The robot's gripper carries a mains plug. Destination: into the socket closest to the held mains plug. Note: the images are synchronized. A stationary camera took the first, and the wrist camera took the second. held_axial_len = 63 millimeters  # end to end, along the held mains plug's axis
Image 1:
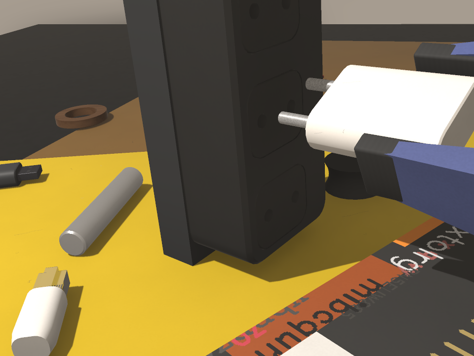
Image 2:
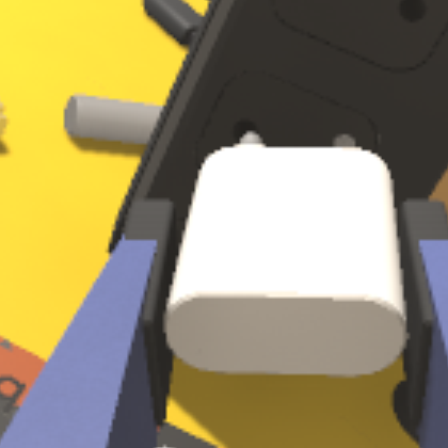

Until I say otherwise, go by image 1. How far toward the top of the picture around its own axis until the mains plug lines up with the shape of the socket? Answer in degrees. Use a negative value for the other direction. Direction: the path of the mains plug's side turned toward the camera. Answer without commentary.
25
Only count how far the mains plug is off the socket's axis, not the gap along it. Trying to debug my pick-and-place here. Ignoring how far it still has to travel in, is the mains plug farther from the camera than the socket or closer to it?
Closer
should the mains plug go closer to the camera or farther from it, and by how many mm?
farther from the camera, 3 mm
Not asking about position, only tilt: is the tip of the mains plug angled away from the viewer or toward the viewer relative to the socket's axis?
away
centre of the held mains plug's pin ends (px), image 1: x=294, y=100
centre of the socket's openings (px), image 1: x=277, y=113
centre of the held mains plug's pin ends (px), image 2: x=297, y=142
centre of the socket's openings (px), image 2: x=285, y=147
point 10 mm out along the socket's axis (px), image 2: x=285, y=171
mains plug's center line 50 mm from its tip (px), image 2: x=288, y=285
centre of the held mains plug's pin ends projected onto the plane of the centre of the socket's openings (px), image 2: x=297, y=122
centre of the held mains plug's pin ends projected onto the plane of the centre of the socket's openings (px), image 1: x=275, y=97
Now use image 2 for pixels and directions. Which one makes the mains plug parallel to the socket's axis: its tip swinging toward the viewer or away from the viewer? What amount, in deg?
toward, 2°
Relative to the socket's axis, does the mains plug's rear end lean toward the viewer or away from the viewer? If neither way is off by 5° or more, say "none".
none
